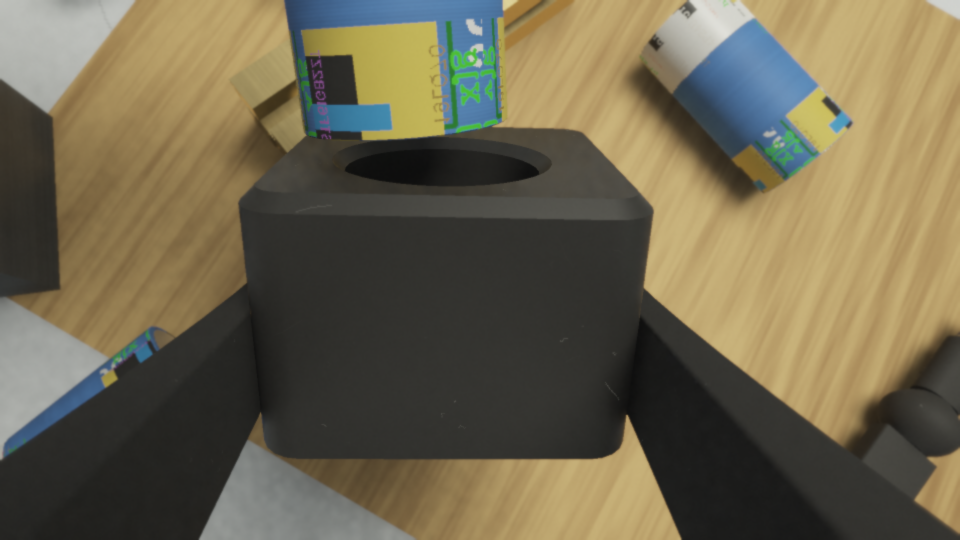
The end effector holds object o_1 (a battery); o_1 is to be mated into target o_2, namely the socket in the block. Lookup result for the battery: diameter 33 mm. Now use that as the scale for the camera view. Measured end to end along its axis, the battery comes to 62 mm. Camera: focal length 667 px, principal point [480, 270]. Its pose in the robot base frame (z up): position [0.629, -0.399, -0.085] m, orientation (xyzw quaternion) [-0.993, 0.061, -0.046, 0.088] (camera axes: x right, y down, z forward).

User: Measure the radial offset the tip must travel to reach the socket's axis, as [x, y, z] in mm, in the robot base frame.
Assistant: [6.3, 1.8, -4.0]
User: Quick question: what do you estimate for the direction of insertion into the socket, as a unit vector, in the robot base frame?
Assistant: [-0.10, -0.84, -0.54]
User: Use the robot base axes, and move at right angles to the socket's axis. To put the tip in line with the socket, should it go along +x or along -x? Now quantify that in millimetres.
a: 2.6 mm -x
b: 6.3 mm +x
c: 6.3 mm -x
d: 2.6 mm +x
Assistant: b
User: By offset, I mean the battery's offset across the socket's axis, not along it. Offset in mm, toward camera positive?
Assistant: 4.8 mm
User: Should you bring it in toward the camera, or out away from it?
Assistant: Out away from it
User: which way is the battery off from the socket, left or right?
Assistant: left
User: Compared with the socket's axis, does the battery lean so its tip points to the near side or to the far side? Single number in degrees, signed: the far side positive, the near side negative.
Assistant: -2
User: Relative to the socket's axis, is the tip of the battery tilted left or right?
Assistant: right
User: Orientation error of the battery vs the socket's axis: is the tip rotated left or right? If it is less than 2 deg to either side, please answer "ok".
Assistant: right
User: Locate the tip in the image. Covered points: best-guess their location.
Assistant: [407, 124]
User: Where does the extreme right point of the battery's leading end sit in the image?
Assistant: [507, 117]
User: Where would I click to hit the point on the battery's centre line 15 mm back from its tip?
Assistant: [397, 26]
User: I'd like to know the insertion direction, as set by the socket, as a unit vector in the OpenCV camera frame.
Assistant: [-0.03, 0.93, 0.38]
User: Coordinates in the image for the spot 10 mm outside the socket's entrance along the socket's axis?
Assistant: [443, 99]
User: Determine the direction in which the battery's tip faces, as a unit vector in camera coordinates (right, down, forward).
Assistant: [0.06, 0.93, 0.35]
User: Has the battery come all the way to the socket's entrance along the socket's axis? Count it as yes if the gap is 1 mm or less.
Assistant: no
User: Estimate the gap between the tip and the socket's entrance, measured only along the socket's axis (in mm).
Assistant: 6.5 mm
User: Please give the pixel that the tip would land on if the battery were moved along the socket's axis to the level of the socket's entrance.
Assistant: [407, 163]
